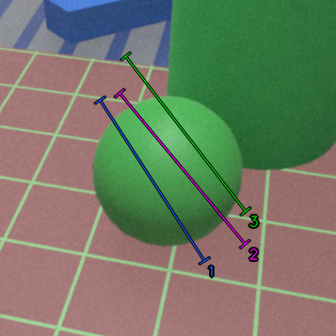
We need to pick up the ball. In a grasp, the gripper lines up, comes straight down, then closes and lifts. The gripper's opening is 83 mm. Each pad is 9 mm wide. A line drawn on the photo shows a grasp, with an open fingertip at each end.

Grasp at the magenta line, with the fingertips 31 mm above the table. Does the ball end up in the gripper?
Yes.
